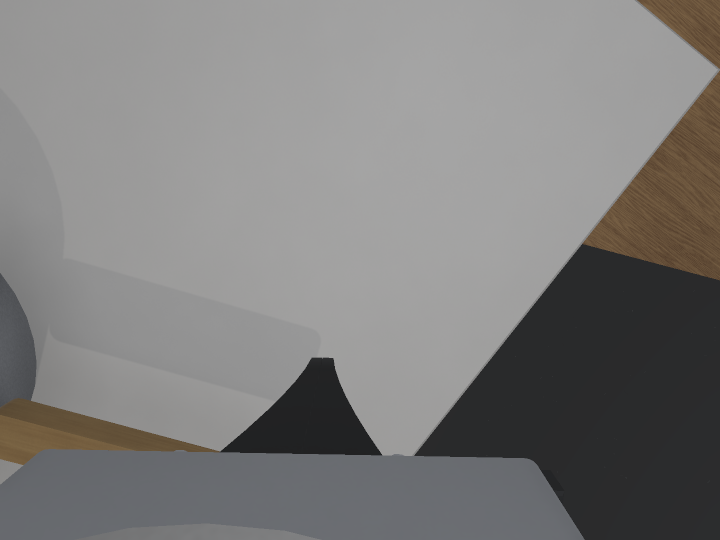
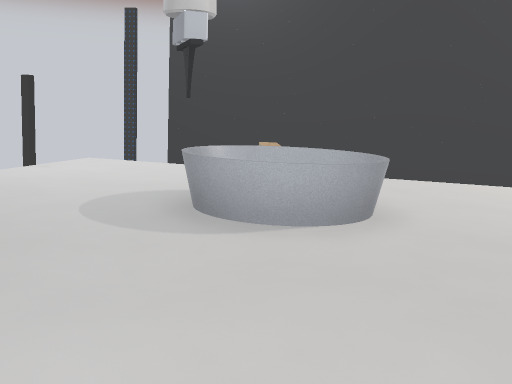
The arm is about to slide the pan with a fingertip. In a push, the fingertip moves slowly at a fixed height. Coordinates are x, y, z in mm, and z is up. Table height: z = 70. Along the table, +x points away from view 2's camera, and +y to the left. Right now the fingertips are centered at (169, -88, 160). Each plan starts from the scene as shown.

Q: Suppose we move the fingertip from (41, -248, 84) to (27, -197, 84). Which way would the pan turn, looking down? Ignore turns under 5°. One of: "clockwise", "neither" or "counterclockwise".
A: counterclockwise

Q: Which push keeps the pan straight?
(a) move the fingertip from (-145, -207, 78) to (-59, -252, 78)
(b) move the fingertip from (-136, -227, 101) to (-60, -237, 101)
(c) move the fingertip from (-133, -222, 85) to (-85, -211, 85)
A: (c)

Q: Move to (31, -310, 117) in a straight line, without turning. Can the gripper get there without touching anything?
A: Yes.
